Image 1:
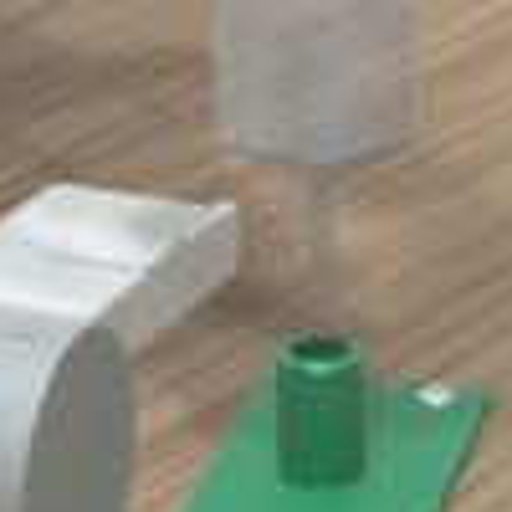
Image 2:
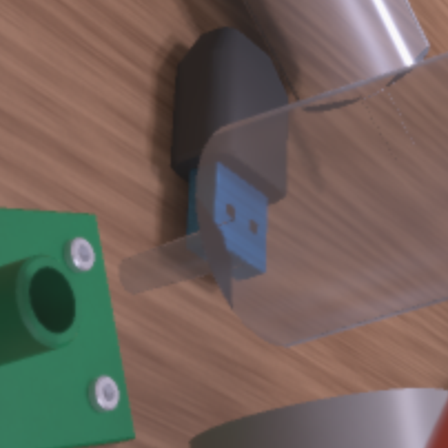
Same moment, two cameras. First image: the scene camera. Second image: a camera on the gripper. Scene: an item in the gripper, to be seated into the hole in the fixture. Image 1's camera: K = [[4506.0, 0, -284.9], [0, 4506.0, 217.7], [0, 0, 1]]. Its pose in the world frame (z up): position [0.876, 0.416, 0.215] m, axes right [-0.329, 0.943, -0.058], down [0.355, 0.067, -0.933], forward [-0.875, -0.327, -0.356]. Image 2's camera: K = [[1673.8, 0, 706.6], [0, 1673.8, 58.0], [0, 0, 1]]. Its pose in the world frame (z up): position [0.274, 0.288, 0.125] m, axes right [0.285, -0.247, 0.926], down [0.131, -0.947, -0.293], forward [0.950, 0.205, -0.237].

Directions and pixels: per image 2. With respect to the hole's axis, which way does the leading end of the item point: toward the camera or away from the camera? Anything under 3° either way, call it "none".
none
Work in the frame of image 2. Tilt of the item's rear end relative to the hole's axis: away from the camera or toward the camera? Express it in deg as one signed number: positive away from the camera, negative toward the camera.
0
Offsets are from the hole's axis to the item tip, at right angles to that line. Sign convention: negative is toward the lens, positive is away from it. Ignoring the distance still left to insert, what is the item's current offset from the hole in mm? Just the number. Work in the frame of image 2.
-1.6
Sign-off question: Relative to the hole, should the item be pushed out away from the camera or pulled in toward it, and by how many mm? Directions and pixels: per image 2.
Out away from the camera, 1.6 mm
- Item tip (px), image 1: (319, 260)
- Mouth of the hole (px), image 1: (319, 350)
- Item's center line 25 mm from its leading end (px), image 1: (317, 47)
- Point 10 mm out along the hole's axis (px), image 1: (319, 267)
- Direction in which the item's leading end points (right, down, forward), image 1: [0.06, 0.93, 0.36]
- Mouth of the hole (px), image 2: (52, 300)
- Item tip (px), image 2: (130, 276)
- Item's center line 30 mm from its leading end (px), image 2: (401, 191)
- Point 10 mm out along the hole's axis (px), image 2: (137, 273)
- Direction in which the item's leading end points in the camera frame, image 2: [-0.93, 0.29, 0.24]
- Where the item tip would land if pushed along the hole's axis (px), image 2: (42, 303)
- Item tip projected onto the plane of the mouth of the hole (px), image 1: (320, 344)
